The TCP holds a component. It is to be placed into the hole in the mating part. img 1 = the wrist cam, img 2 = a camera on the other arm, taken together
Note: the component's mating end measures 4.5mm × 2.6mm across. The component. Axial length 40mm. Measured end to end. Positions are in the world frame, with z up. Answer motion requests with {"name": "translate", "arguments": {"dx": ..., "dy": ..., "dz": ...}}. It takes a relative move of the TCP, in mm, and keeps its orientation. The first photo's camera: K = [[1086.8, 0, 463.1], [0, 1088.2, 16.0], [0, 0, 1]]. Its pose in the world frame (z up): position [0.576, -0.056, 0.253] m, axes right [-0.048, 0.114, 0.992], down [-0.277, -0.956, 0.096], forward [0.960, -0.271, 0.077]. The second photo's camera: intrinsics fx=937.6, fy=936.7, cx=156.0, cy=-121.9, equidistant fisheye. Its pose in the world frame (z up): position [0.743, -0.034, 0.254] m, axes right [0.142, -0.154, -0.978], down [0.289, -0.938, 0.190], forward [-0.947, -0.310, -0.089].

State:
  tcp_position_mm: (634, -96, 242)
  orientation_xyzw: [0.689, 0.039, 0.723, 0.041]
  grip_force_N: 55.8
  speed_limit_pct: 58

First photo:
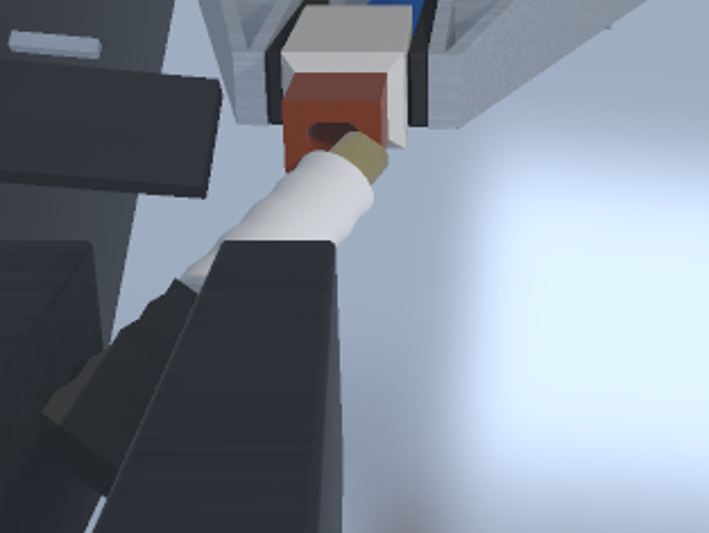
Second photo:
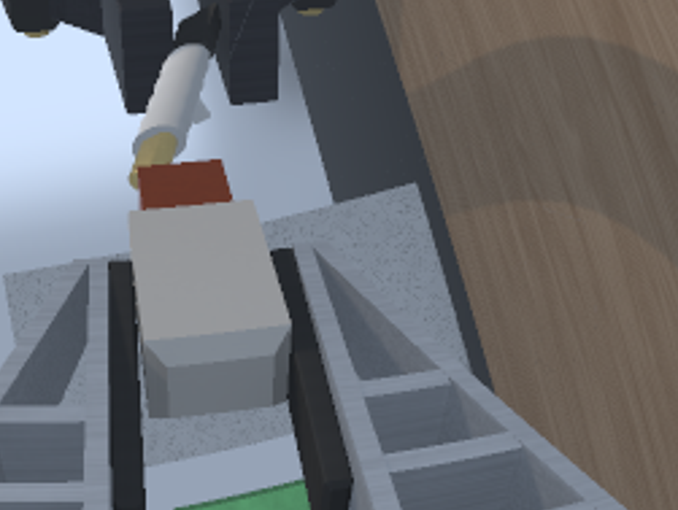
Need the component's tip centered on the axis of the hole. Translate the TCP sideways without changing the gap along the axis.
{"name": "translate", "arguments": {"dx": 0, "dy": 0, "dz": -3}}
